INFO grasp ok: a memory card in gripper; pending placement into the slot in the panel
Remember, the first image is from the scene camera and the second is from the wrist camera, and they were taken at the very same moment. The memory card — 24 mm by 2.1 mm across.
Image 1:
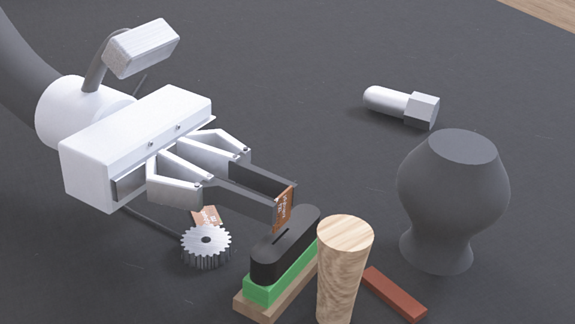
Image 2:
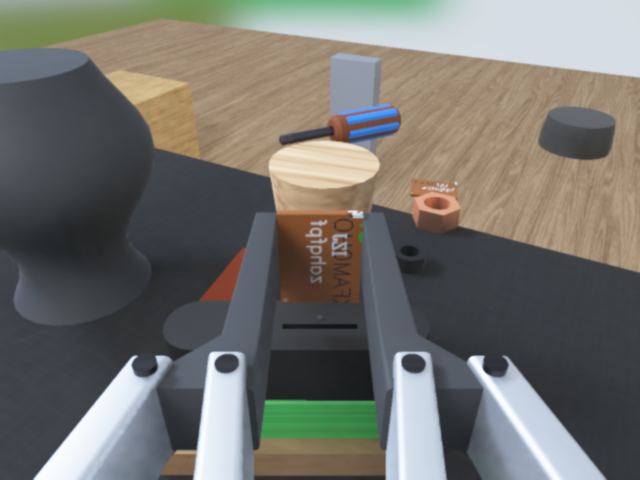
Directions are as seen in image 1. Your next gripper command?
It's lined up and straight, so guide it straight in.
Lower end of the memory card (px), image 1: (281, 225)
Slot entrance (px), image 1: (280, 236)
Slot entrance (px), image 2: (319, 326)
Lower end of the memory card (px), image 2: (319, 300)
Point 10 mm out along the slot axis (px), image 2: (319, 302)
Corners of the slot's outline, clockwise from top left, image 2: (282, 323), (357, 323), (357, 329), (282, 329)
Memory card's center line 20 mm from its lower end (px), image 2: (319, 247)
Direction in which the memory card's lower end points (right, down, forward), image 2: [0.00, 0.83, 0.55]
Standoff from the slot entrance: 0.0109 m
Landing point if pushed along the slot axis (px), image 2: (319, 326)
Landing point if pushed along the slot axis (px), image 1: (280, 236)
